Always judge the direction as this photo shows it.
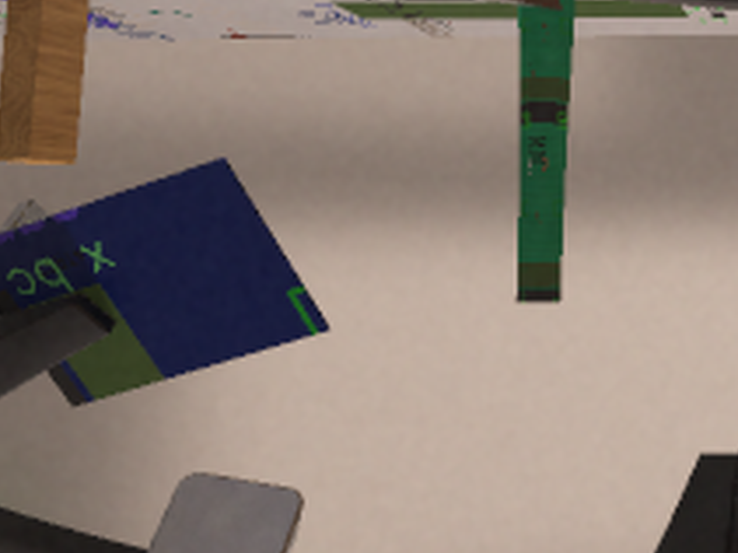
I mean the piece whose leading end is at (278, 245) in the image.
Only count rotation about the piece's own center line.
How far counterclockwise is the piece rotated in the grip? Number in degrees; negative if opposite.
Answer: -18
